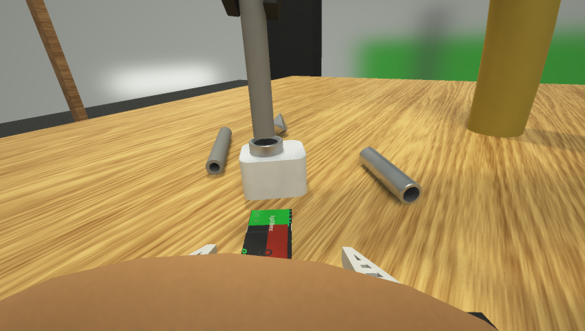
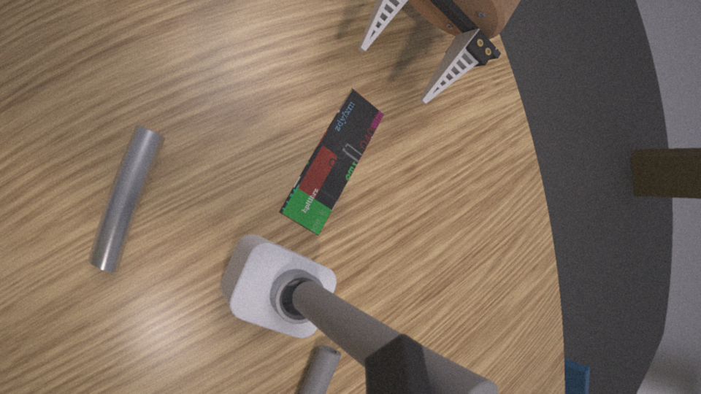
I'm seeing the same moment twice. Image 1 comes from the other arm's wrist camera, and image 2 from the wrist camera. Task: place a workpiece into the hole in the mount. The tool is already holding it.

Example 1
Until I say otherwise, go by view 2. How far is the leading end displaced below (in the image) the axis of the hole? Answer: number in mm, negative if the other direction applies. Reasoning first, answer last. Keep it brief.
Leading end at (308, 297), hole at (300, 299)
Gap along the axis ≈ 5.2 mm
Pushed straight in, it lands at (304, 294)
Its miss has a component of 4.0 px toward the top of the picture
Scale that way ≈ 1.77 px/mm
Offset = 4.0 / 1.77 = 2.3 mm
Answer: -2.3
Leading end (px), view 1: (264, 135)
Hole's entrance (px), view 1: (265, 140)
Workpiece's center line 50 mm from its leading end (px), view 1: (258, 71)
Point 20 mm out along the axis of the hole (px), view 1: (263, 116)
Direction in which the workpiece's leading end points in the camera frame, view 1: [0.04, 0.91, 0.42]
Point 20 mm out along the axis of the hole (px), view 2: (315, 311)
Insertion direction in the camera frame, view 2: [-0.48, -0.03, 0.88]
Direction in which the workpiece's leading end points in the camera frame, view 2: [-0.48, -0.03, 0.88]
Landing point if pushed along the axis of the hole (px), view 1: (264, 141)
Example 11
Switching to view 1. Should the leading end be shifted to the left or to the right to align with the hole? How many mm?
Right, 0.9 mm
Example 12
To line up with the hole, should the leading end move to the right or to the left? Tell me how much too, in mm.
Right, 0.9 mm
